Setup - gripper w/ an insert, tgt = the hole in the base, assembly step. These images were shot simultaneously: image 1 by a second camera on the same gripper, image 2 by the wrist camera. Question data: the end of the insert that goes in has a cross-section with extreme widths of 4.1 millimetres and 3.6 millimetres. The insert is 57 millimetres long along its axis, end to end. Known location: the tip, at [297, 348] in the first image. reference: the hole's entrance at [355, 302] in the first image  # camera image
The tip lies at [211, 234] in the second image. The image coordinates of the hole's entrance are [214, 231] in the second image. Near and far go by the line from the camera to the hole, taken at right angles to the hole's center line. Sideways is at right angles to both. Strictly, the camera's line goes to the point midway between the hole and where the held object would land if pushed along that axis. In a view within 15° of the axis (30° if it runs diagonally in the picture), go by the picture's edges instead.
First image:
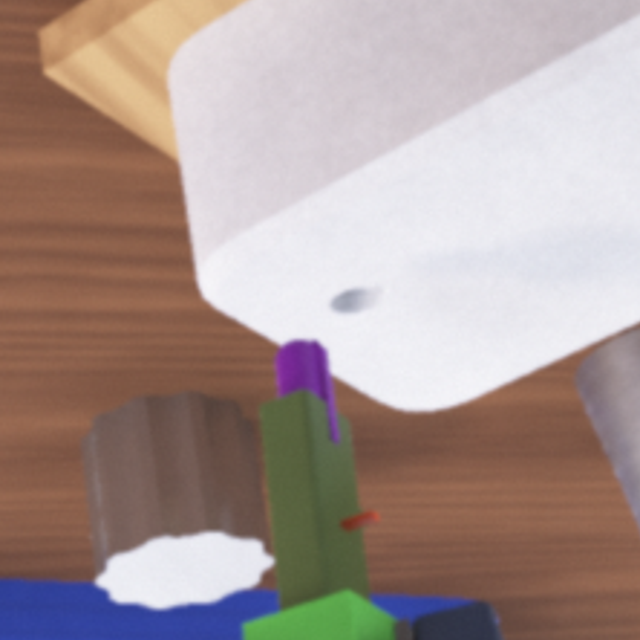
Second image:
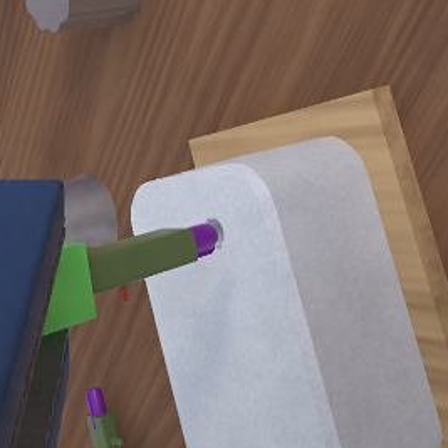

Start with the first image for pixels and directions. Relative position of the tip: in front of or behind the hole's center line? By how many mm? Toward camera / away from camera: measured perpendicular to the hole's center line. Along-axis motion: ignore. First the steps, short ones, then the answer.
The first image: tip at [297, 348], hole at [355, 302]
The second image: tip at [211, 234], hole at [214, 231]
Let g be the gap along the axis, d the offset away from the first image's camera, and s the offset to the right in the first image
s ≈ -5.1 mm
In the first image it looks 2.5 mm out along the axis: 0.86 g + 0.51 d + 0.01 s = 2.5
In the second image it looks 0.2 mm across the axis (down is positive): -0.6 d + 0.8 s = 0.2
Solving: g = 7.2 mm, d = -7.1 mm
So: 7.1 mm in front
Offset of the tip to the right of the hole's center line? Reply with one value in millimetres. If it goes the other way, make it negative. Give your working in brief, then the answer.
Tip at [297, 348], hole at [355, 302]
Gap along the axis ≈ 7.2 mm
Pushed straight in, it lands at [283, 267]
Its miss has a component of 64.5 px to the left
Scale that way ≈ 12.7 px/mm
Offset = 64.5 / 12.7 = 5.1 mm
So: -5.1
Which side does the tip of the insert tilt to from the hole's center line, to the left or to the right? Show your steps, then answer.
Tip at [297, 348]
20 mm back along its center line: [324, 592]
If it were straight, that would be at [339, 591]
The difference has a component of 14.7 px to the left
At about 14.12 px/mm, that's 14.7 / 14.12 = 1.0 mm
Its tail end leans asin(1.0 / 20) = 3° that way, so its tip points to the right
So: right
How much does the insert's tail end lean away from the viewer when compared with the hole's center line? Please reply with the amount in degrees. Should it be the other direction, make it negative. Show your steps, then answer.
If it were straight, the insert would be seen about 60° from end-on
It's seen about 59° from end-on
Its tail end leans 60 - 59 = 1° toward the viewer, so its tip points away from the viewer
So: -1
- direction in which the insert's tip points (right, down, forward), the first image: [-0.11, -0.90, 0.42]
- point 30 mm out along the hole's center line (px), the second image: [35, 293]
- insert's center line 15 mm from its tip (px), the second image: [121, 261]
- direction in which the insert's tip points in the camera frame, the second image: [0.78, -0.07, 0.63]
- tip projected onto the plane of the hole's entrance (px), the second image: [250, 220]
